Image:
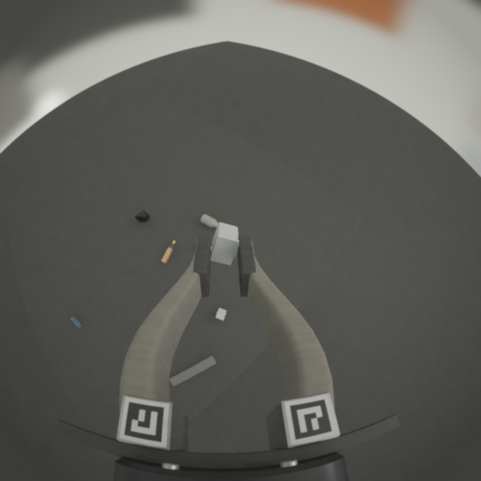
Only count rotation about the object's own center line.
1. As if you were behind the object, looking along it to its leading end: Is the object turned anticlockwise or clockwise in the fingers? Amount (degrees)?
17° clockwise

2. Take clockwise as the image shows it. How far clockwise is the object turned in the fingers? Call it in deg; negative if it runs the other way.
+17

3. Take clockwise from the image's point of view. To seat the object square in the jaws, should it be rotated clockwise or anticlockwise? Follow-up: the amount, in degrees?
17° anticlockwise
